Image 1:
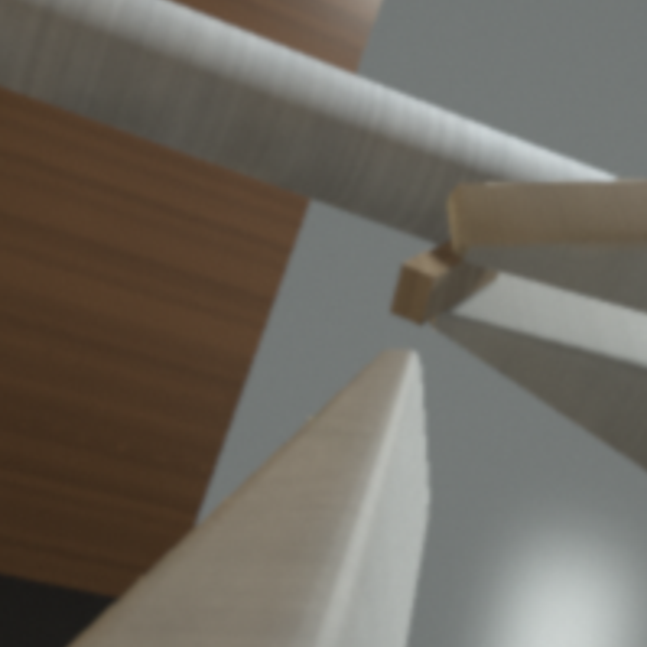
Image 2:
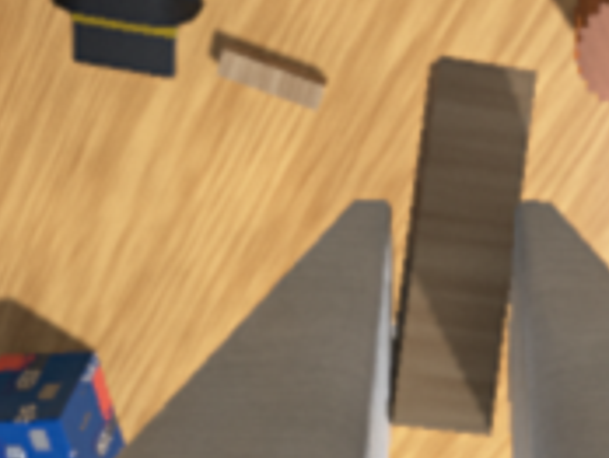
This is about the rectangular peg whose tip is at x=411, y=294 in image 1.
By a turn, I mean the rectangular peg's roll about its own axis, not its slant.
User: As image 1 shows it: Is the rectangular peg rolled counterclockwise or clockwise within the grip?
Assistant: Counterclockwise

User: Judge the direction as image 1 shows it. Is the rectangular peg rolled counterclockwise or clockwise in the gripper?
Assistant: Counterclockwise
